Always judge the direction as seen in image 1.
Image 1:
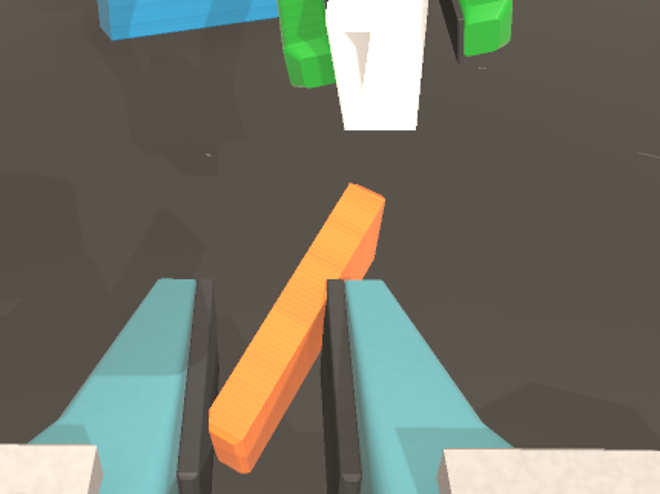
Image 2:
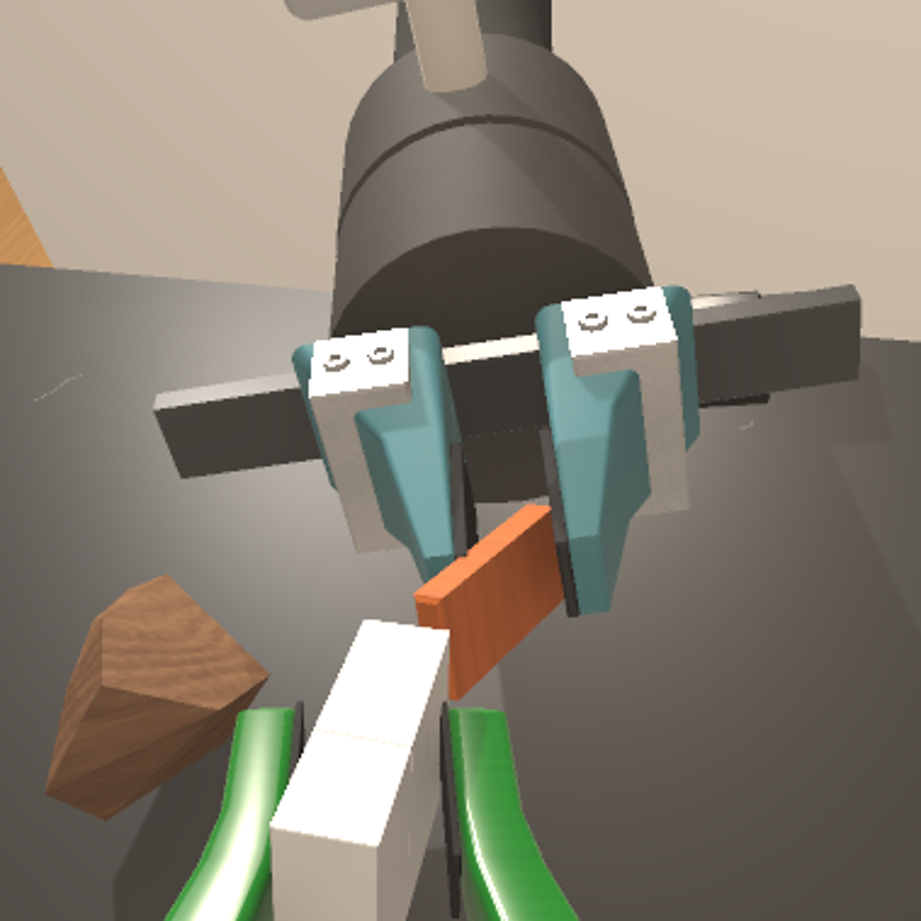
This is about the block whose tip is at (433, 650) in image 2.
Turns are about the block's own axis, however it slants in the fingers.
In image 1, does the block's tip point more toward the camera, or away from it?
Away
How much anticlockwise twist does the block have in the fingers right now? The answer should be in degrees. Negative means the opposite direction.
2
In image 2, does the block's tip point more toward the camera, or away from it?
Toward
